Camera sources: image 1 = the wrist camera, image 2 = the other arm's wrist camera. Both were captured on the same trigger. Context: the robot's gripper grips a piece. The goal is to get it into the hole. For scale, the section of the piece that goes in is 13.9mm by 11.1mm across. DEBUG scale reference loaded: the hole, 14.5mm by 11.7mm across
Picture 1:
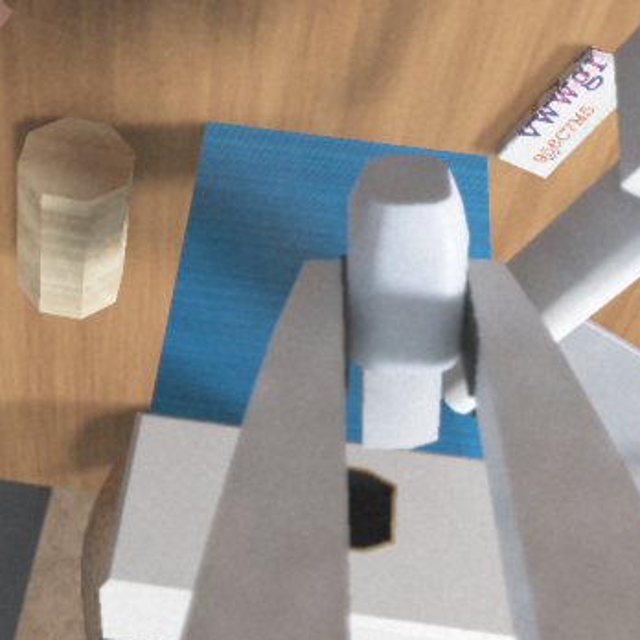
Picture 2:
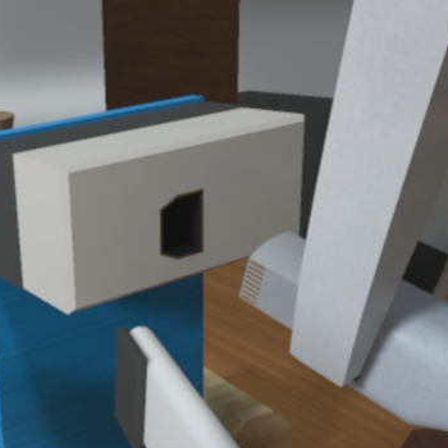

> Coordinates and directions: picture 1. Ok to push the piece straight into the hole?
Not yet. Swing the piece's tail end 11° to the right and 14° nearer to the camera, pivoting on its leading end. Turn it 3° clockwise, as seen from its tail end. Move the piece 2.0 mm to the left and 2.5 mm nearer to the camera. Then push it straight in.
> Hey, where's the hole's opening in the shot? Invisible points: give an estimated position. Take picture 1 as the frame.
(357, 508)
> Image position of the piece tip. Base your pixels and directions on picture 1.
(397, 418)
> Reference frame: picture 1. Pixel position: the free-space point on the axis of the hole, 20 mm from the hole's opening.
(375, 447)
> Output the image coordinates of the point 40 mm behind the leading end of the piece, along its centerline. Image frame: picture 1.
(407, 192)
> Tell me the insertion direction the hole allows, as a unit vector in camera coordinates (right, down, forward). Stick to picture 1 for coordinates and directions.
[-0.05, 0.66, 0.75]
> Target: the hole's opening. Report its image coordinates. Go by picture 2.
(181, 226)
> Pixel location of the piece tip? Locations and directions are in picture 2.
(261, 267)
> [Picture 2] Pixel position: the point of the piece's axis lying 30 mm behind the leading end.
(408, 352)
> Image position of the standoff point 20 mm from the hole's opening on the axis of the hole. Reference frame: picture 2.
(248, 248)
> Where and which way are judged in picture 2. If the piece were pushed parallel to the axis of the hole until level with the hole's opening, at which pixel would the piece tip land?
(173, 236)
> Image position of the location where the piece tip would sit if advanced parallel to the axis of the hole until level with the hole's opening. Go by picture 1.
(373, 500)
